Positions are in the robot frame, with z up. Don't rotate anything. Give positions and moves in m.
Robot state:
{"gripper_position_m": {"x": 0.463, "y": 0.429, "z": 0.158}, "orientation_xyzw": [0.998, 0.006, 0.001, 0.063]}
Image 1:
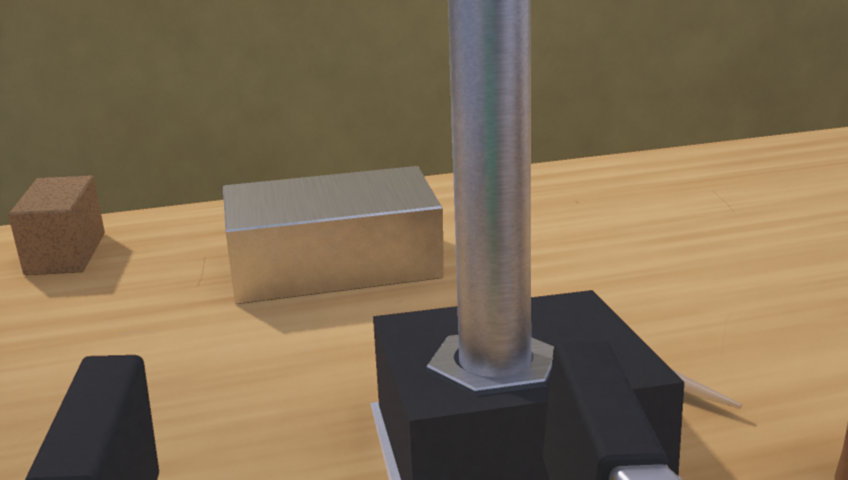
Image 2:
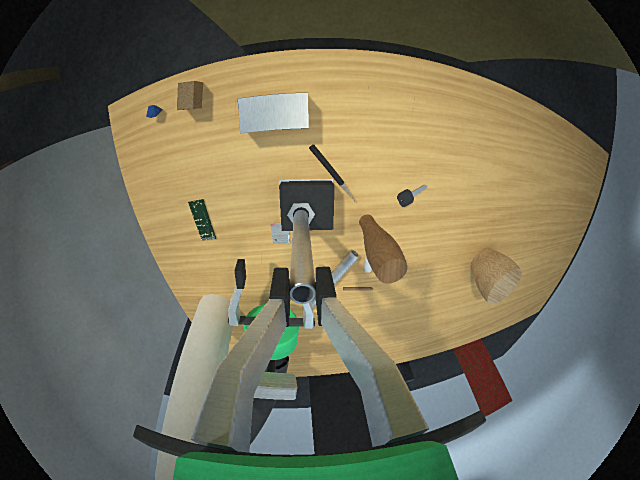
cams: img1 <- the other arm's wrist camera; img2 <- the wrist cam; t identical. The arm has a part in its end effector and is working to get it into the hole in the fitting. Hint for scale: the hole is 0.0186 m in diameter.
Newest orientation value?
[0.998, 0.006, 0.001, 0.063]
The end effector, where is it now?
{"x": 0.463, "y": 0.429, "z": 0.158}
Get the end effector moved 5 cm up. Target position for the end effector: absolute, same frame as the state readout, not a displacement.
{"x": 0.463, "y": 0.429, "z": 0.208}
